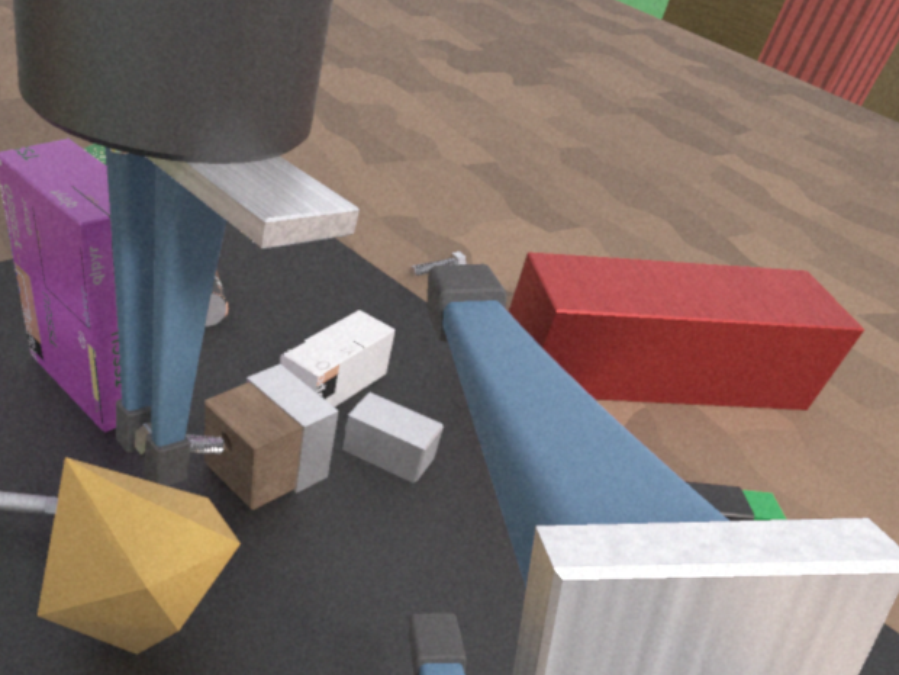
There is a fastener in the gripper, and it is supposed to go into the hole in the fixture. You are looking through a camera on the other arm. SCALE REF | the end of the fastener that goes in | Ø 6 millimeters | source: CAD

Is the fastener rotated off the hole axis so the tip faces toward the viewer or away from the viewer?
away
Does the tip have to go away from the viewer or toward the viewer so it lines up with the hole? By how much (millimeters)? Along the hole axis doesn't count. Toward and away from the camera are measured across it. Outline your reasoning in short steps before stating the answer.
Tip at (218, 445), hole at (225, 441)
Gap along the axis ≈ 3.4 mm
Pushed straight in, it lands at (226, 442)
Its miss has a component of 1.2 px toward the viewer
Scale that way ≈ 1.3 px/mm
Offset = 1.2 / 1.3 = 0.9 mm
Answer: away, 0.9 mm
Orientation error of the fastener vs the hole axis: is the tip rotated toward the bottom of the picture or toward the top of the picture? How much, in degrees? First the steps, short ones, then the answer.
Tip at (218, 445)
30 mm back along its center line: (145, 439)
If it were straight, that would be at (143, 479)
The difference has a component of 34.9 px toward the top of the picture
At about 3.13 px/mm, that's 34.9 / 3.13 = 11.2 mm
Its rear end leans asin(11.2 / 30) = 22° that way, so its tip points toward the bottom of the picture
Answer: down, 22°
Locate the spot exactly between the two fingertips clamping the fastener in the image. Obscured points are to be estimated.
(150, 458)
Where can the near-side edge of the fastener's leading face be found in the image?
(224, 444)
